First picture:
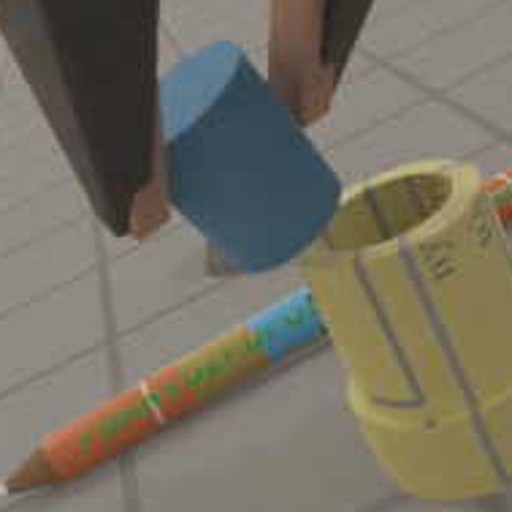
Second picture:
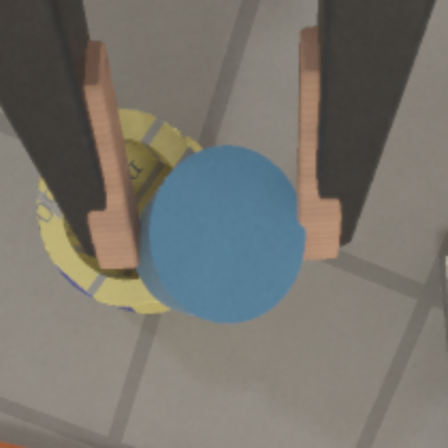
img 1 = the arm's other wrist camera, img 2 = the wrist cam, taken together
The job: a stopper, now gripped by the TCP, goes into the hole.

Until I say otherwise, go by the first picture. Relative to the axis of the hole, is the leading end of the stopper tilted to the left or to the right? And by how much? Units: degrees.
Right, 14 degrees

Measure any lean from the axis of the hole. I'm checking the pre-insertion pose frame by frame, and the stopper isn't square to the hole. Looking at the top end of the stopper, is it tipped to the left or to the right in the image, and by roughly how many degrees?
To the left, about 14°

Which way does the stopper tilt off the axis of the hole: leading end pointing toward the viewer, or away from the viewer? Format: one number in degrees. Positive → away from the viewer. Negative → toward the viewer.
9

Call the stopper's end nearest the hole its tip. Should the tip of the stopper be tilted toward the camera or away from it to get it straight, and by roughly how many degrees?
Toward the camera, 9°
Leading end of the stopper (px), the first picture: (286, 221)
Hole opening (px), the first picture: (382, 210)
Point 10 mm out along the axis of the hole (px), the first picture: (356, 152)
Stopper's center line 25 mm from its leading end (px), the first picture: (180, 103)
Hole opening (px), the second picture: (123, 211)
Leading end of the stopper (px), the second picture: (192, 249)
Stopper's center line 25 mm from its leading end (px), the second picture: (227, 237)
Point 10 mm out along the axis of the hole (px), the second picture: (114, 206)
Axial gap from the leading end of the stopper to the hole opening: 5 mm
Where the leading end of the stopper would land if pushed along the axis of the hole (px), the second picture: (194, 250)
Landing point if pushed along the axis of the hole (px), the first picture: (299, 248)

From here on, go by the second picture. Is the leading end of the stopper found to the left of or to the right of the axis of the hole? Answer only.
Right
